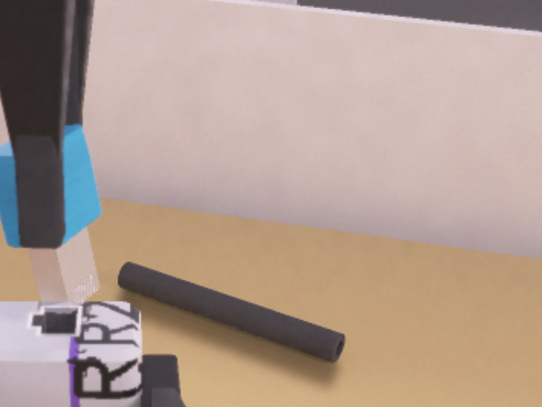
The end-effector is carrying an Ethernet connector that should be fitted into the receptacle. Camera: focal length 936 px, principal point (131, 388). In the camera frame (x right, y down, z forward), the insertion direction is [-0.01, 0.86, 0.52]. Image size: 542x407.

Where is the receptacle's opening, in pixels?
(59, 320)
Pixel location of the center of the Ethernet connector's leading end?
(72, 300)
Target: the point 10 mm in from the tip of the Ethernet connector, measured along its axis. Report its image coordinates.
(61, 254)
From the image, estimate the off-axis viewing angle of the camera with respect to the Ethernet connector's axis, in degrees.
67°
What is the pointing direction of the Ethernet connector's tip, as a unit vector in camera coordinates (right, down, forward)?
[0.18, 0.85, 0.49]
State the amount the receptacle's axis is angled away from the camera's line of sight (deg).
63°
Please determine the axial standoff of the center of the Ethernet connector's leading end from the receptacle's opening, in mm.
5.3 mm
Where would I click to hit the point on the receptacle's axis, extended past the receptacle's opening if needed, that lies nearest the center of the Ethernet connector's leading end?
(58, 297)
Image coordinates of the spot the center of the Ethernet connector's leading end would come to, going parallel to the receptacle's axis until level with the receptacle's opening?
(73, 323)
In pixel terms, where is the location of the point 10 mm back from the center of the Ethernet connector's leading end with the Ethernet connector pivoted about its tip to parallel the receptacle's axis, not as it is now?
(71, 254)
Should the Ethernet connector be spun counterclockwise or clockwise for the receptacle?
Counterclockwise
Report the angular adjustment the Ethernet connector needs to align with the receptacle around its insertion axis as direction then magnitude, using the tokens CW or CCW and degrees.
CCW 28
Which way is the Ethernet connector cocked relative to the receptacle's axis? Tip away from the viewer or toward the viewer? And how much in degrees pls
Toward, 2°
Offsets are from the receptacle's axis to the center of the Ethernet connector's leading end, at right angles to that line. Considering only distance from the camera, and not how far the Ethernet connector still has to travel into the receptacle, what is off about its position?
It is too close to the camera
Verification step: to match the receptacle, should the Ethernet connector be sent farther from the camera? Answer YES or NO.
YES
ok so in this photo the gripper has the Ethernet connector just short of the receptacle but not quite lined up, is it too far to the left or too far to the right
too far to the right
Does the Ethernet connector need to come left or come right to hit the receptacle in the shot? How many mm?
Left, 2.7 mm
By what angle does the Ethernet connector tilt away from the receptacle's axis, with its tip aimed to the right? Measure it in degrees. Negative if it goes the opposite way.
11
